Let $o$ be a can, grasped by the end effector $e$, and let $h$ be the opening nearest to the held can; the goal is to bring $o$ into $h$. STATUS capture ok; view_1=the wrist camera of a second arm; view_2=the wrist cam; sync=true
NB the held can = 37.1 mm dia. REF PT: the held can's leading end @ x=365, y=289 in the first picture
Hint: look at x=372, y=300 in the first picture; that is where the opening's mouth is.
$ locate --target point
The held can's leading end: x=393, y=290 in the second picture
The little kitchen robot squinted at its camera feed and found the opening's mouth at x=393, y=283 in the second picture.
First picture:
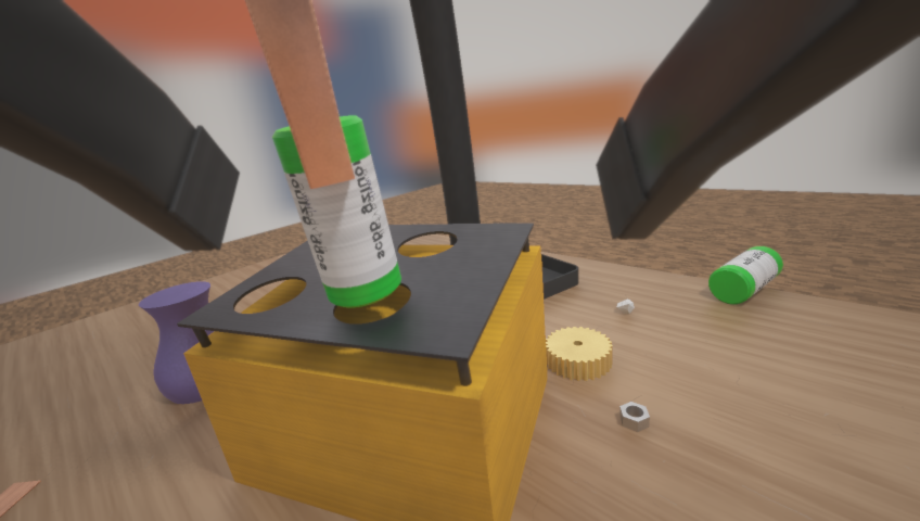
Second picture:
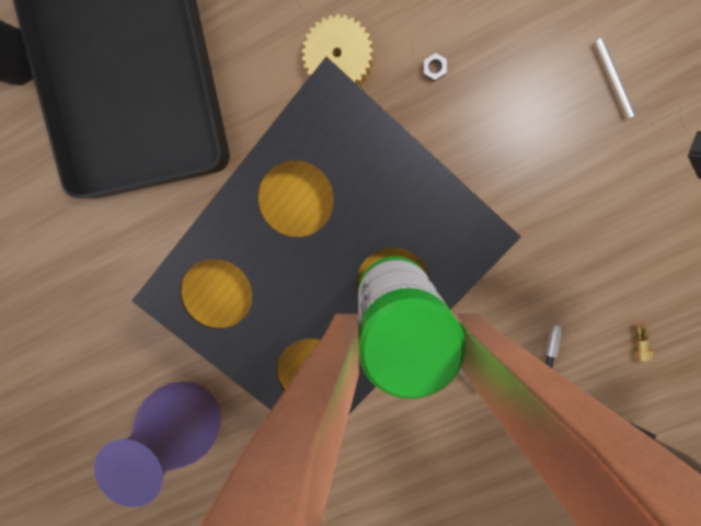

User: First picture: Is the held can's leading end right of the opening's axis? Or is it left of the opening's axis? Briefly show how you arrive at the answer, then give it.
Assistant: Leading end at x=365, y=289, opening at x=372, y=300
Gap along the axis ≈ 7.3 mm
Pushed straight in, it lands at x=369, y=301
Its miss has a component of 3.1 px left
Scale that way ≈ 2.01 px/mm
Offset = 3.1 / 2.01 = 1.5 mm
Answer: left
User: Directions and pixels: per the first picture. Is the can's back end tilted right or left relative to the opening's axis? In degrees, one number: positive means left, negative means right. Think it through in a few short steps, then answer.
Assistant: Leading end at x=365, y=289
50 mm back along its center line: x=337, y=194
If it were straight, that would be at x=337, y=194
The difference has a component of 0.0 px left
At about 2.29 px/mm, that's 0.0 / 2.29 = 0.0 mm
Its back end leans asin(0.0 / 50) = 0° that way
Answer: 0
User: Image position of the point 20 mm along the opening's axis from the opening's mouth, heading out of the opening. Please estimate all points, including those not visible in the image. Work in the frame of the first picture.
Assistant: x=362, y=266
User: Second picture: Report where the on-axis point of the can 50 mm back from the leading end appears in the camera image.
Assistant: x=403, y=321
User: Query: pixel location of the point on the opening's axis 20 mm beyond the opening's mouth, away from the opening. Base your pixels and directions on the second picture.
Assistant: x=396, y=293
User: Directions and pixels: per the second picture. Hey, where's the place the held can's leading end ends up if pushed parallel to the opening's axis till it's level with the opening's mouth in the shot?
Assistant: x=392, y=286
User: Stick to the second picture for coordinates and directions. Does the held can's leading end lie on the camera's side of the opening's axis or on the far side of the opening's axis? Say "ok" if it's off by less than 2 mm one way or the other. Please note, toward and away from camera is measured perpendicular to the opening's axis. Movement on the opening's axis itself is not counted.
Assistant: ok
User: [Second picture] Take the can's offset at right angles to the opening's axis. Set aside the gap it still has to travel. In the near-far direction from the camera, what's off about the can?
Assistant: It's too far from the camera.
